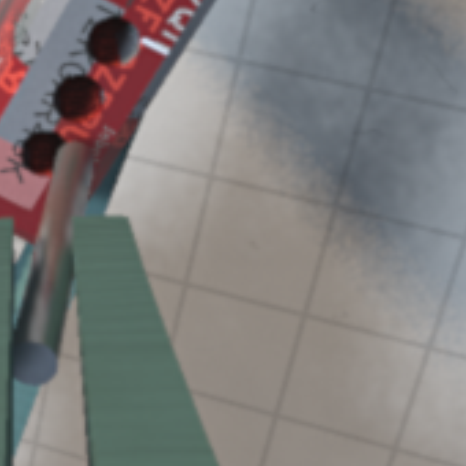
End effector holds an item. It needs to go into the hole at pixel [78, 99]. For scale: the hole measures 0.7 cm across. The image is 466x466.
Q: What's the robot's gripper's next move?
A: Swing the item's tail end 7 degrees right, pivoting on its leading end. Shift the item 1 mm right and 8 mm towards the camera. Then slide it straight in.

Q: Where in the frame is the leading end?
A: (75, 159)

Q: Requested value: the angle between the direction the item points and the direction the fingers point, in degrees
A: 7

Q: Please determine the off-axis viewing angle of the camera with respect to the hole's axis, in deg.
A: 21

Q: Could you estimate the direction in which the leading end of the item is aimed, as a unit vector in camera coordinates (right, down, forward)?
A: [0.17, -0.40, 0.90]

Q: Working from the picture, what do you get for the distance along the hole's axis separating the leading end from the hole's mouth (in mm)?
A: 2

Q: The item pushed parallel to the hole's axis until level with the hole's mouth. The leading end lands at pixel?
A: (75, 153)

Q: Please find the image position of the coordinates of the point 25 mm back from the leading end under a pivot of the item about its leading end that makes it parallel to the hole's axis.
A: (84, 246)
